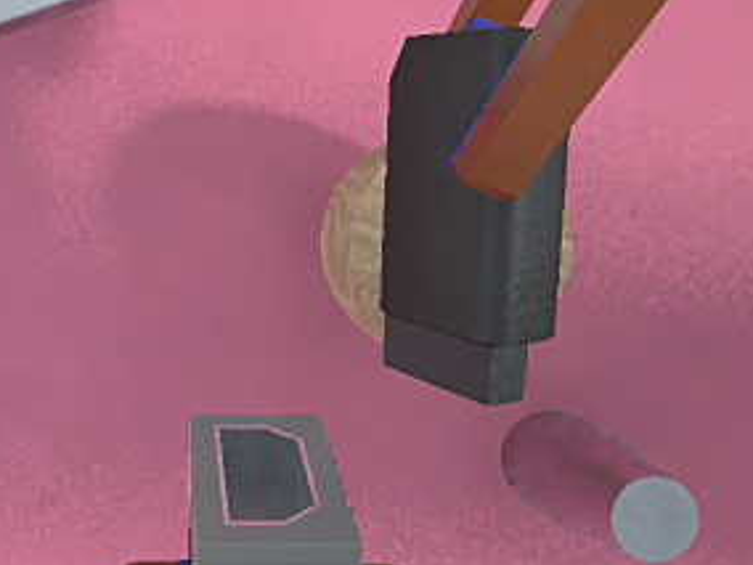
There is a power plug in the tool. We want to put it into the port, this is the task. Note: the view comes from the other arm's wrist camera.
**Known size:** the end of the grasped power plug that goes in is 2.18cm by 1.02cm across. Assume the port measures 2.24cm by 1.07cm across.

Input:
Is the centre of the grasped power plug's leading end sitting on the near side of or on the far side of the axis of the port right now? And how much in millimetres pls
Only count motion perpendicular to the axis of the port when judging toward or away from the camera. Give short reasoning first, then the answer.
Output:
Leading end at (458, 381), port at (264, 471)
Gap along the axis ≈ 4.0 mm
Pushed straight in, it lands at (456, 405)
Its miss has a component of 85.5 px to the far side
Scale that way ≈ 3.54 px/mm
Offset = 85.5 / 3.54 = 24.2 mm
So: 24.2 mm to the far side
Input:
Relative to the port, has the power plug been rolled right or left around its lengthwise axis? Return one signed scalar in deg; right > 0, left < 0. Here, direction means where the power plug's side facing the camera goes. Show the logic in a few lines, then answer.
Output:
Across its leading end, its midline runs from (431, 385) to (484, 377)
Matched to the port, that would run from (423, 380) to (493, 381)
So it's rolled about 26° right
So: 26
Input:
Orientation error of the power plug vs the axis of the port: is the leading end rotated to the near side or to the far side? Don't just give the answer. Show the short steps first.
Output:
If it were straight, the power plug would be seen about 65° from end-on
It's seen about 74° from end-on
Its tail end leans 74 - 65 = 9° to the far side, so its leading end points to the near side
So: Near side
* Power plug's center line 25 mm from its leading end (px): (467, 212)
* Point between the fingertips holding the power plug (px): (452, 147)
